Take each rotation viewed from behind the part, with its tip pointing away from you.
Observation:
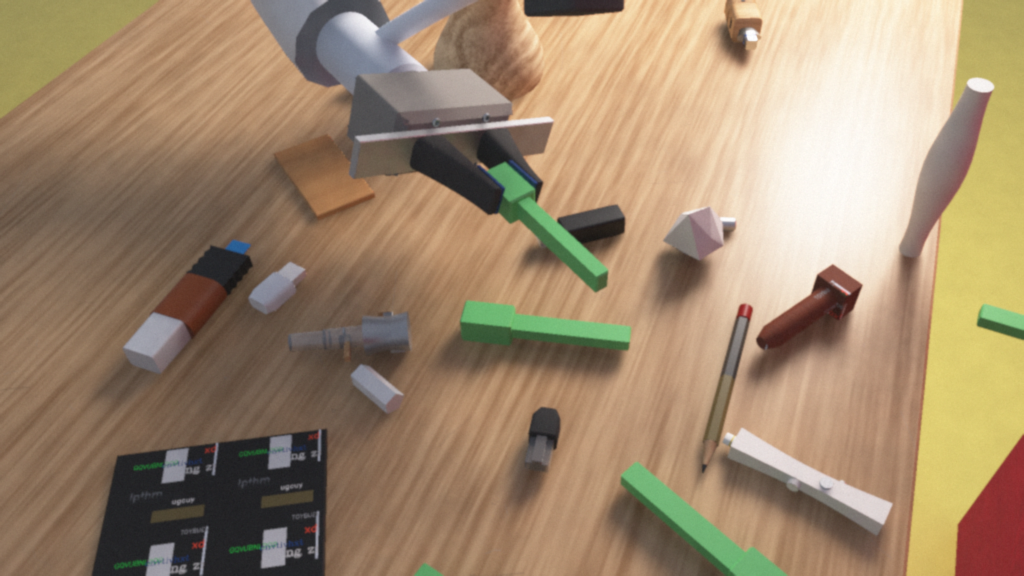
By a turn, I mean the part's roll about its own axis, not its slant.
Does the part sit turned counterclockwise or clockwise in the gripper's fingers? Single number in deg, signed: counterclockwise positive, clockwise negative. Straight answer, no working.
-19.5
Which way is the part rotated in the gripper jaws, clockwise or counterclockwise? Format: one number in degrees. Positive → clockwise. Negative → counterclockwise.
19.5
